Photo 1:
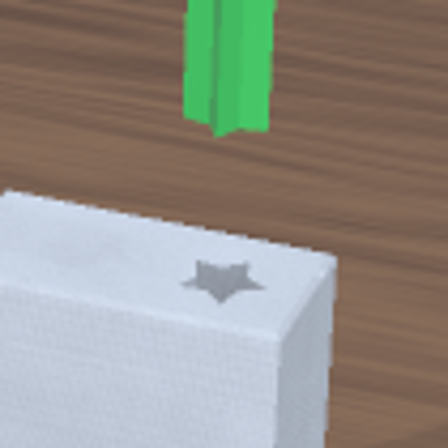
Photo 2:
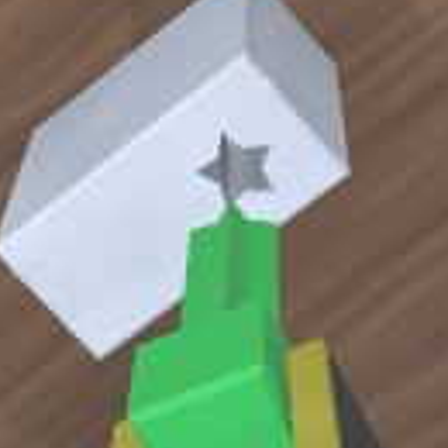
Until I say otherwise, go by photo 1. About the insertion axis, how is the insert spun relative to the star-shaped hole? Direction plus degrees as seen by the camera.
CW 15.1°
